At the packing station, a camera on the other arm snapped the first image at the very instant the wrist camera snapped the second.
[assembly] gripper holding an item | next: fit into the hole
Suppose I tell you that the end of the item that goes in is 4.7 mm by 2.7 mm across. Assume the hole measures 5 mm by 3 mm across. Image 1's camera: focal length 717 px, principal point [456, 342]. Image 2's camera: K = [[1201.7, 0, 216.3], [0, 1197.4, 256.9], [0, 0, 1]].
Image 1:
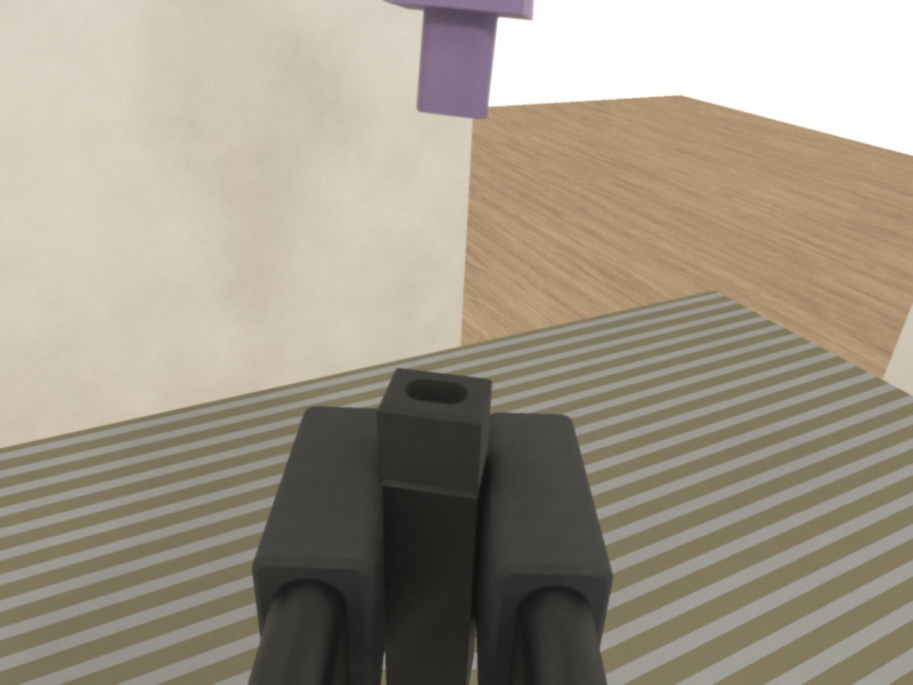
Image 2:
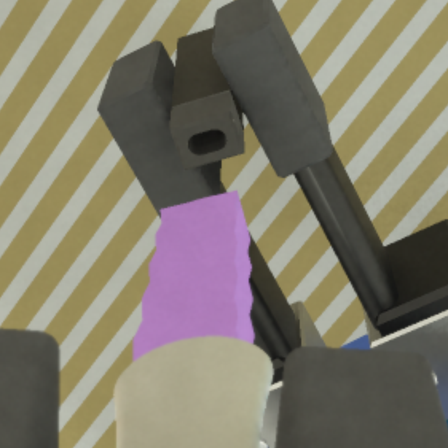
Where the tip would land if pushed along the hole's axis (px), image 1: [444, 384]
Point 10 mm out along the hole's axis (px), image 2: [206, 175]
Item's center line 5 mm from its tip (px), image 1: [459, 30]
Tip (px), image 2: [206, 208]
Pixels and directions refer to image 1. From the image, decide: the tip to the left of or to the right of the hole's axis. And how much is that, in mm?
0.7 mm right
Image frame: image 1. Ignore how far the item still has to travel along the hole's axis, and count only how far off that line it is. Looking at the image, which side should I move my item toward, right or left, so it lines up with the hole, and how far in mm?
Left, 0.7 mm
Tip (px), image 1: [451, 114]
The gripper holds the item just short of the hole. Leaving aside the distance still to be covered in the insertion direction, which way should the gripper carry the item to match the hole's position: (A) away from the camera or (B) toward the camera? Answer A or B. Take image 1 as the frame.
B
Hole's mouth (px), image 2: [207, 142]
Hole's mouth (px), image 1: [436, 391]
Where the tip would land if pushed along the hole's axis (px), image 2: [208, 134]
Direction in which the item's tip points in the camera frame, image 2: [0.01, -0.32, 0.95]
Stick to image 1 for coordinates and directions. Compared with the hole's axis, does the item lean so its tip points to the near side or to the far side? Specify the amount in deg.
9° to the near side
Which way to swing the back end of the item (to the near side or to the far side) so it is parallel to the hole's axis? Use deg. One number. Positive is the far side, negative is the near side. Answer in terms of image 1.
-9
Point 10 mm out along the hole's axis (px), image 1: [438, 276]
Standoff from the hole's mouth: 21.1 mm
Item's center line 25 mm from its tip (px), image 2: [200, 285]
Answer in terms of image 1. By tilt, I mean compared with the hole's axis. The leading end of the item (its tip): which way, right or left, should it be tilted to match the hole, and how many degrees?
Right, 4°
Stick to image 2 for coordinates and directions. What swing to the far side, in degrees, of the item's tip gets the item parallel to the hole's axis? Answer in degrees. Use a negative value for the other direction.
-10
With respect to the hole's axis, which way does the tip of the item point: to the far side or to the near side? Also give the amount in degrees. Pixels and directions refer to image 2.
10° to the far side
